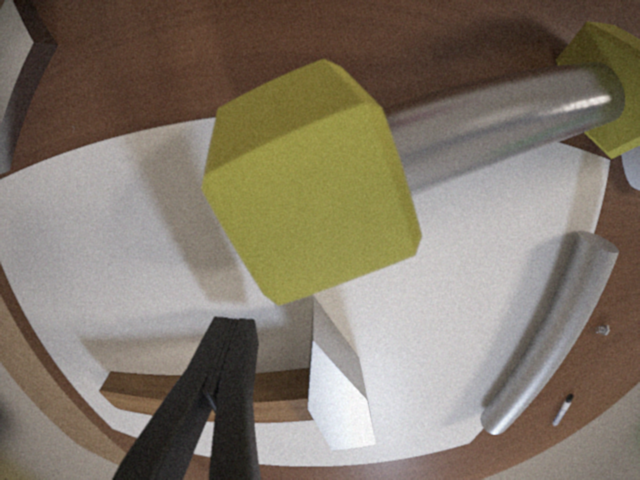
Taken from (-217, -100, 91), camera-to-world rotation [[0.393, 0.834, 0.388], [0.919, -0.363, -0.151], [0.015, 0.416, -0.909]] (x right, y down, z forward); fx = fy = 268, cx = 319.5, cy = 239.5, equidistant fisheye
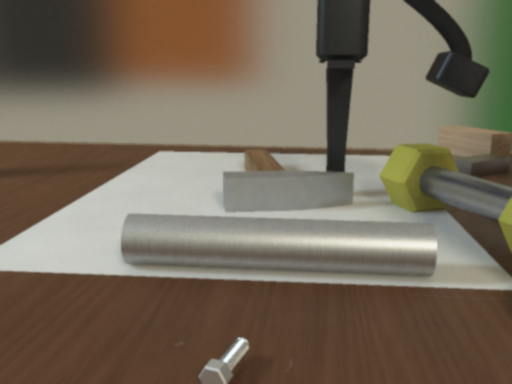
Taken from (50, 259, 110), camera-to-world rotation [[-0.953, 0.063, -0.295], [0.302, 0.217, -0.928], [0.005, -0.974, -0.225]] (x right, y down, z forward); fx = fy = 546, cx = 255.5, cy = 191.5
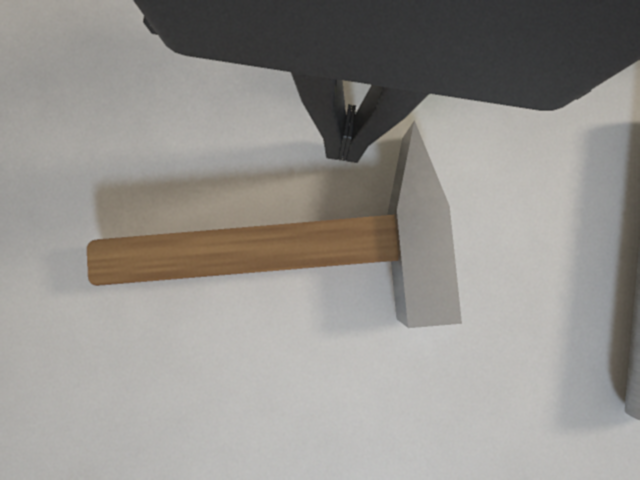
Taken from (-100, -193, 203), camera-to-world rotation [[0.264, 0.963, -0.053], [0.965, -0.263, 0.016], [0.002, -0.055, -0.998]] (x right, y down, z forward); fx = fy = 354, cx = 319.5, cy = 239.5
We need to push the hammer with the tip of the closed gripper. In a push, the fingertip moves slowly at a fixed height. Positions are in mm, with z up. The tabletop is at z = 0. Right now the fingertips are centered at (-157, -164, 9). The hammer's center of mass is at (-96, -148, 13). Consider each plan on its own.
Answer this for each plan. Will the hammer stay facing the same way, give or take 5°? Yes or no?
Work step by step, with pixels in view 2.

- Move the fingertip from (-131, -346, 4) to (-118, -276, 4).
Center of mass: (275, 188)
Path: (246, 158) to (254, 169)
Looking along the push, its line passes 2 mm right of the center of mass.
That leaves almost no lever to turn it.
Answer: Yes

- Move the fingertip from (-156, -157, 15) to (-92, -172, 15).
Center of mass: (275, 188)
Path: (337, 179) to (261, 180)
Looking along the push, its line passes 22 mm right of the center of mass.
Pushing on the right turns it counterclockwise.
Answer: No

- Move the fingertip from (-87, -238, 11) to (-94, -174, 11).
Center of mass: (275, 188)
Path: (234, 171) to (262, 184)
The line of the push goes through the center of mass.
The fingertip meets that side 74° from head-on, so it slides along it, and the force ends up left of the center of mass.
That turns it clockwise.
Answer: No

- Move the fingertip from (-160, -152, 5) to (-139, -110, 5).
Center of mass: (275, 188)
Path: (343, 191) to (343, 205)
Looking along the push, its line passes 55 mm left of the center of mass.
Pushing on the left turns it clockwise.
Answer: No

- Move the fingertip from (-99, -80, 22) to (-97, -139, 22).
Center of mass: (275, 188)
Path: (311, 196) to (280, 179)
The line of the push goes through the center of mass.
That leaves almost no lever to turn it.
Answer: Yes
